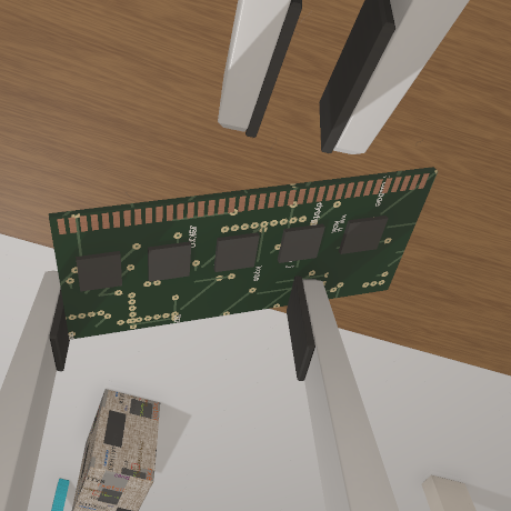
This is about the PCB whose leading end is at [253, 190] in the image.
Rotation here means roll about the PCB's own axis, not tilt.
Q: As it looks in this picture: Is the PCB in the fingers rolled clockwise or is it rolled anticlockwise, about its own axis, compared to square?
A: Anticlockwise
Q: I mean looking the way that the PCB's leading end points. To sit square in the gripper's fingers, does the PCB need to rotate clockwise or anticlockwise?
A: Anticlockwise
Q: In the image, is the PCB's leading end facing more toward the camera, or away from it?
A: Toward
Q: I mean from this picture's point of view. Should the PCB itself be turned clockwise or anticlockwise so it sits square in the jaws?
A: Clockwise
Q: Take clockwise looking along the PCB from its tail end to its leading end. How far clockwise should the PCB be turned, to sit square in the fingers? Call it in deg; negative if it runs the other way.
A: -14
